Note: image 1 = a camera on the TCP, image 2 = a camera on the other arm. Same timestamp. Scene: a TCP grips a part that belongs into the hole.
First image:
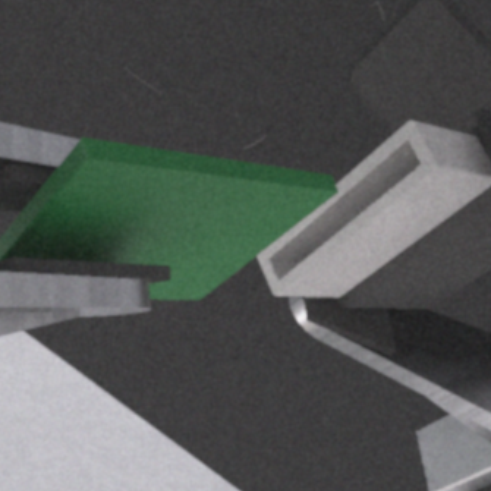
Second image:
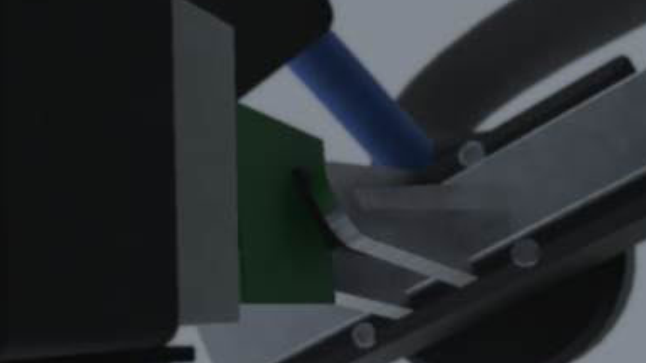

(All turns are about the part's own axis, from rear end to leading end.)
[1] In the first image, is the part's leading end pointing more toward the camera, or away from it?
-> away
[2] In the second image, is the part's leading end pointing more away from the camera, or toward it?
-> toward
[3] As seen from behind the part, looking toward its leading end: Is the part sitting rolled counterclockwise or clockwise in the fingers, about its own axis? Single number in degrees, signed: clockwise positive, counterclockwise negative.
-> -22
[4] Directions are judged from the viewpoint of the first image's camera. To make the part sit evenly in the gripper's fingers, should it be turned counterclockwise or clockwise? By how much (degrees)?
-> clockwise, 22°
